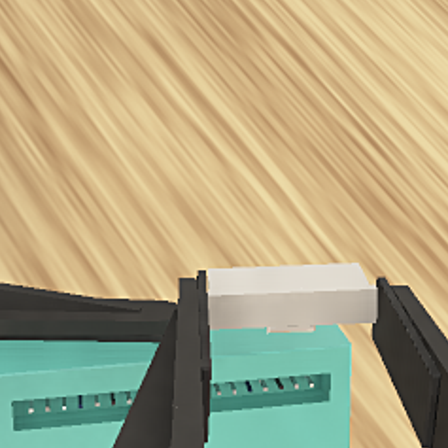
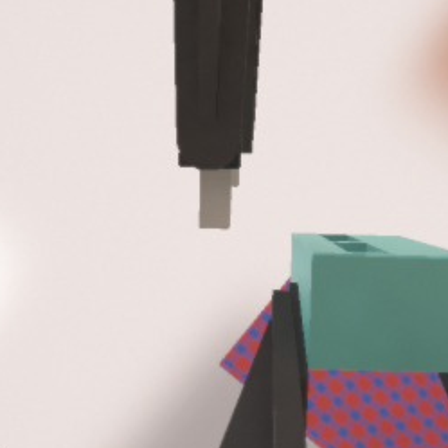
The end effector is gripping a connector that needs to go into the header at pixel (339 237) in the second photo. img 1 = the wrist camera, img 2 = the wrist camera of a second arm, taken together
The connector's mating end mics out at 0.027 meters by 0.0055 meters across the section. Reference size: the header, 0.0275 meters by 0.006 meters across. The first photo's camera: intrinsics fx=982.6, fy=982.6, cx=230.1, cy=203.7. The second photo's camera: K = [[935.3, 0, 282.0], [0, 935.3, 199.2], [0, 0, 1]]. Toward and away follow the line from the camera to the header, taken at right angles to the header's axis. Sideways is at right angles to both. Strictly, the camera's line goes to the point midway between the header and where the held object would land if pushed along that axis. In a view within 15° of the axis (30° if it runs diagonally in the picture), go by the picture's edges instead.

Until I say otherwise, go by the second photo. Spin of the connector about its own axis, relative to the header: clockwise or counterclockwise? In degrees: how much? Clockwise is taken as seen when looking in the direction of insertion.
counterclockwise, 0.9°
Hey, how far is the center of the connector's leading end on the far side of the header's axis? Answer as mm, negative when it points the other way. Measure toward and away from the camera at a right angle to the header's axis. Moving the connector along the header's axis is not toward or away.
3.1
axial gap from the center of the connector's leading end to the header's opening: 3.1 mm
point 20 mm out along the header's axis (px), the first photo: (283, 446)
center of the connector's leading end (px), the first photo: (283, 279)
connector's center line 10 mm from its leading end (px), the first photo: (288, 299)
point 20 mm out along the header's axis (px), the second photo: (342, 132)
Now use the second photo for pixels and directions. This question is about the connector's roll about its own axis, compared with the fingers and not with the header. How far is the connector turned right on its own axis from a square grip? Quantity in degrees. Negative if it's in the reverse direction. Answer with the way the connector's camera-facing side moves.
4.5
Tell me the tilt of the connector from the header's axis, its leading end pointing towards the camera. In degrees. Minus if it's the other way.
-7.6
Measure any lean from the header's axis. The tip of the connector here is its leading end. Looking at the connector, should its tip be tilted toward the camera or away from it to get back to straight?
toward
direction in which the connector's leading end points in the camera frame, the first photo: [-0.04, -0.27, 0.96]
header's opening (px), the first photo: (259, 393)
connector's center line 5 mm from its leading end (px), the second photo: (216, 191)
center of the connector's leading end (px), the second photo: (216, 217)
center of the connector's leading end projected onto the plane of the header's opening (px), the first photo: (279, 274)
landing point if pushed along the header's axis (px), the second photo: (215, 233)
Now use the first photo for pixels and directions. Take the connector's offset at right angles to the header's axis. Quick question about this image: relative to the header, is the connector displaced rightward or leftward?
It's displaced rightward.
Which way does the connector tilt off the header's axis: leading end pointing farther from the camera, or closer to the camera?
farther
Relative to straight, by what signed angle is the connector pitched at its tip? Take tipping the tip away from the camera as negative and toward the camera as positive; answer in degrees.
-3.5°
